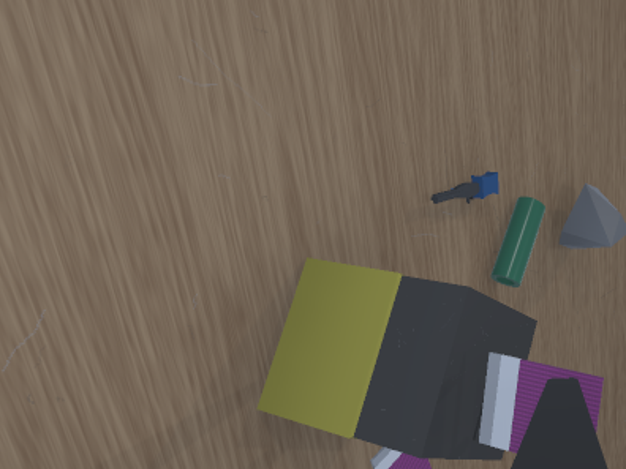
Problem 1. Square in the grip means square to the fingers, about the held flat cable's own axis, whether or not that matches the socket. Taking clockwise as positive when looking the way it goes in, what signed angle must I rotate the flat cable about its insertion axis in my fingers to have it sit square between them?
-22°
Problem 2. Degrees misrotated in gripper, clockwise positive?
+22°
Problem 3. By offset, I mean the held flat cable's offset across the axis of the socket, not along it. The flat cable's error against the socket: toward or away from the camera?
Toward
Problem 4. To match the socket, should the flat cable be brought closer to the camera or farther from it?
Farther
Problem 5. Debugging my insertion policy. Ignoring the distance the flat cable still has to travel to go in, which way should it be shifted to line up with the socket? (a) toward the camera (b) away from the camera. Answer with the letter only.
b
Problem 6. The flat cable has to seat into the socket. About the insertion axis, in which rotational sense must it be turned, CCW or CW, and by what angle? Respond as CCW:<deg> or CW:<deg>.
CW:17
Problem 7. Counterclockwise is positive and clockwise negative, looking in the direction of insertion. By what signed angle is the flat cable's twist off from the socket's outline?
+17°
